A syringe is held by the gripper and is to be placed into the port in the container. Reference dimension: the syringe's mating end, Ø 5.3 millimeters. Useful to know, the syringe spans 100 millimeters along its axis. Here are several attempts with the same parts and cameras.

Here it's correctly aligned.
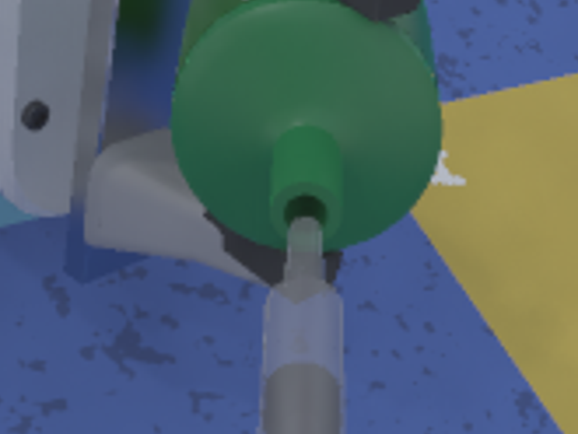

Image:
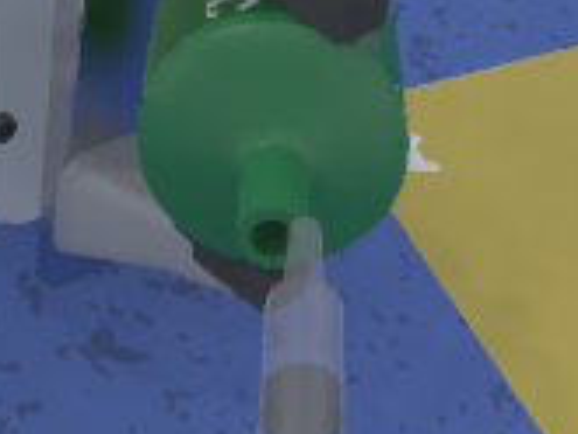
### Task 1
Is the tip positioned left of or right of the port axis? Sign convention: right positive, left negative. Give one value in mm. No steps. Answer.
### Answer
4.5
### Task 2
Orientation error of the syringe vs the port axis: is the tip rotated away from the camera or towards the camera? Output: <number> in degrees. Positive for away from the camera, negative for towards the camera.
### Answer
3
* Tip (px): x=305, y=230
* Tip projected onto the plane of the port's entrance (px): x=305, y=219
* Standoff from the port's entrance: 2.4 mm

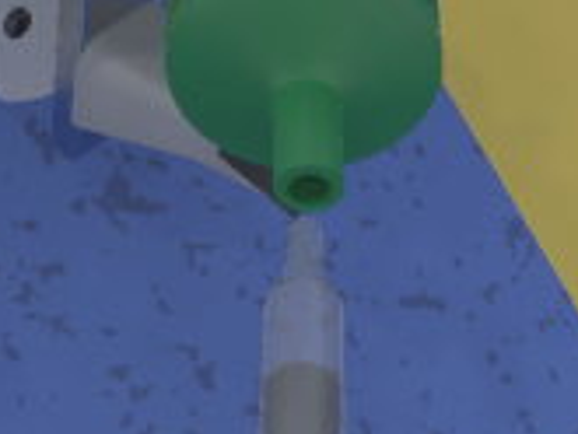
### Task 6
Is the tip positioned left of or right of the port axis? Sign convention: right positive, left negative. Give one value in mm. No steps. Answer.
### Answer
-0.7
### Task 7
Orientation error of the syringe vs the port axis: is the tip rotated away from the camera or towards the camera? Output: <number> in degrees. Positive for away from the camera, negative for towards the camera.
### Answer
19
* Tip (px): x=305, y=230
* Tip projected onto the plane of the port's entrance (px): x=303, y=181
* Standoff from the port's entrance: 8.3 mm

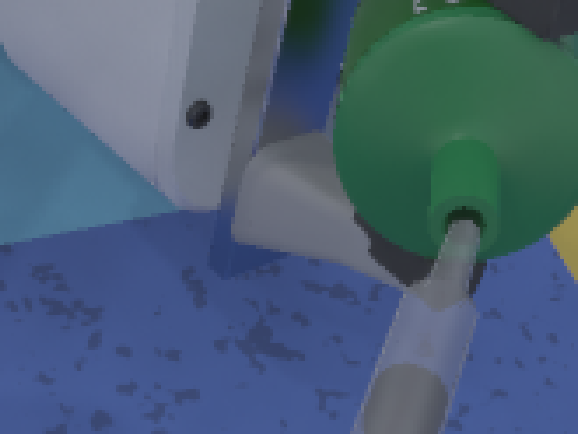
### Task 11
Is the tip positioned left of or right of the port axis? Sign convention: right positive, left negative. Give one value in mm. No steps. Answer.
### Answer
0.1
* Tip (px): x=465, y=233
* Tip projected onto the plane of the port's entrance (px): x=465, y=203
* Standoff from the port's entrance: 7.3 mm

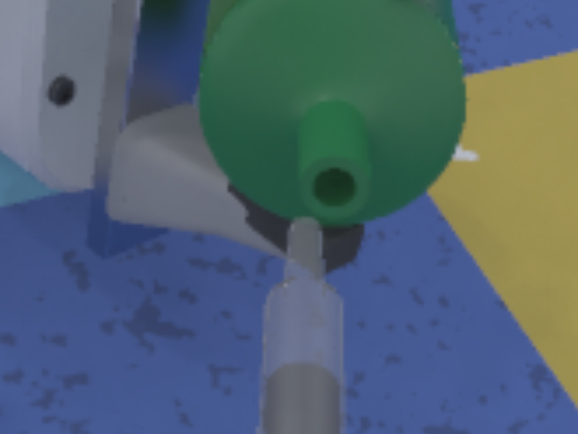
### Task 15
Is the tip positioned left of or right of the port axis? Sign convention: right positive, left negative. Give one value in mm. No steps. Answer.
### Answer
-4.0
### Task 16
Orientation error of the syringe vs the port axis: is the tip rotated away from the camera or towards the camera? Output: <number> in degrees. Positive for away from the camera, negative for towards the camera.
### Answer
1
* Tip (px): x=305, y=230
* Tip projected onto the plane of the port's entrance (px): x=305, y=193
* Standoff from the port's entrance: 8.9 mm

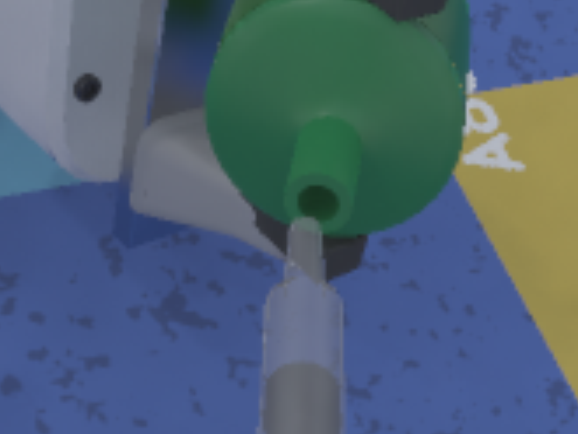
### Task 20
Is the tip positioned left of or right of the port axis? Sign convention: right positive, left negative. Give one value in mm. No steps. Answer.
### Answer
-1.0
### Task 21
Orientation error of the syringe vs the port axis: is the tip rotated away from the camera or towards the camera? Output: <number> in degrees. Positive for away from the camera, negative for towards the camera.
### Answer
3
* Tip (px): x=305, y=230
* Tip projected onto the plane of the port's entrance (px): x=315, y=181
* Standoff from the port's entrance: 11.7 mm

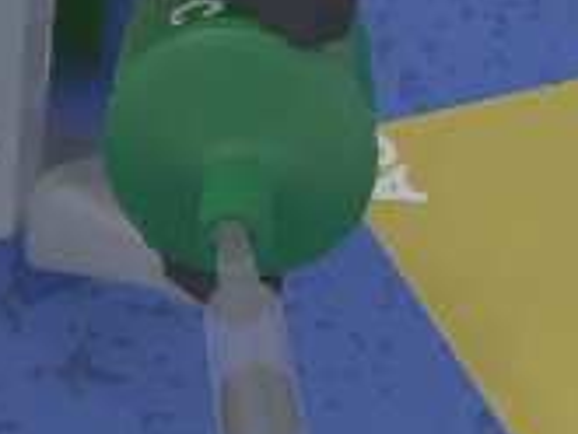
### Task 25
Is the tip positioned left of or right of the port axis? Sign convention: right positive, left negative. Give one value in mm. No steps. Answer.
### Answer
-0.4
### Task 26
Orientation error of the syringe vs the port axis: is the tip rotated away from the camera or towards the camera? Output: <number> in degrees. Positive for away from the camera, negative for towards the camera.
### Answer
1
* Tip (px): x=231, y=235
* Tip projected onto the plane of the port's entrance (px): x=231, y=233
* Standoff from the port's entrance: 0.4 mm

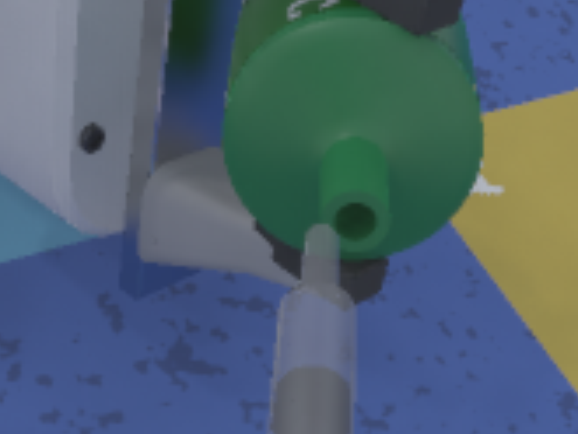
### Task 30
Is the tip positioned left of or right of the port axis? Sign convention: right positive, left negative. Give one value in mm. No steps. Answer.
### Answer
-4.6
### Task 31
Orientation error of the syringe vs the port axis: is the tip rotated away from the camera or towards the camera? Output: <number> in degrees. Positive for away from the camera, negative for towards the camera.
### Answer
0
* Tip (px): x=322, y=237
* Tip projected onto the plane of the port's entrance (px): x=322, y=203
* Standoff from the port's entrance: 8.6 mm
